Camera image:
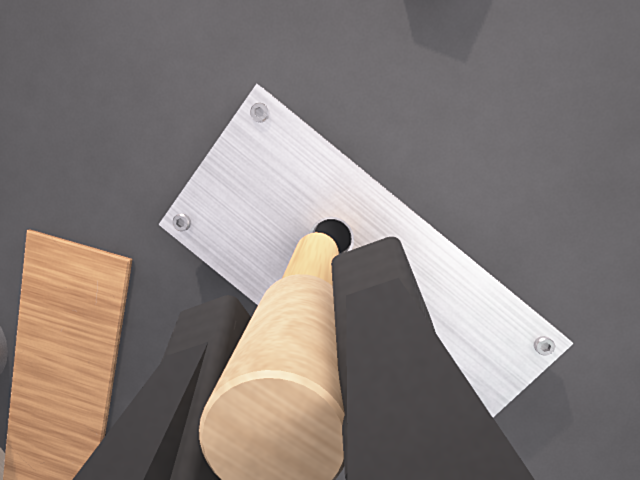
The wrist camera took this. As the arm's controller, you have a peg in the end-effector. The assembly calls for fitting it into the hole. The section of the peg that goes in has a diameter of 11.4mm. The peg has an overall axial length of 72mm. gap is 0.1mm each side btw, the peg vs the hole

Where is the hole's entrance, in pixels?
(331, 239)
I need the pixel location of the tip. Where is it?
(317, 252)
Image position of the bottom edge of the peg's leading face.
(317, 269)
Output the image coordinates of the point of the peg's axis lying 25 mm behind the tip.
(310, 282)
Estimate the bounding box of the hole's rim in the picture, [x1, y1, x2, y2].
[311, 219, 351, 259]
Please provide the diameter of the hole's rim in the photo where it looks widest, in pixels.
41
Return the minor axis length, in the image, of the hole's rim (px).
40
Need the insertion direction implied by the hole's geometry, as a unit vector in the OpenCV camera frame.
[0.13, -0.18, 0.97]
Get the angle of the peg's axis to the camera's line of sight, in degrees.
14.9
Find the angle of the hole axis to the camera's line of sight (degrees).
11.9
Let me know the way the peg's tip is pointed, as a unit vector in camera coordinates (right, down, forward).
[0.05, -0.22, 0.97]
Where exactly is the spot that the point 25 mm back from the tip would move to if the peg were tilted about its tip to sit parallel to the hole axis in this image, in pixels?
(300, 277)
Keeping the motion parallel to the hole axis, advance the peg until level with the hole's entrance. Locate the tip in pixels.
(321, 246)
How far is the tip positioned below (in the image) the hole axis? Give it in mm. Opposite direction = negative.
2.2
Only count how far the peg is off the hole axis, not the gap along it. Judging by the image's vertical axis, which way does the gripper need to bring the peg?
Up
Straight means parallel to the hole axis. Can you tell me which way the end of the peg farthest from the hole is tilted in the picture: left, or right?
Right
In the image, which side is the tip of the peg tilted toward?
Left
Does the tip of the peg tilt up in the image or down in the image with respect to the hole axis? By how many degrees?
2.3° up
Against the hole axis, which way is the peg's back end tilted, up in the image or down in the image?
down
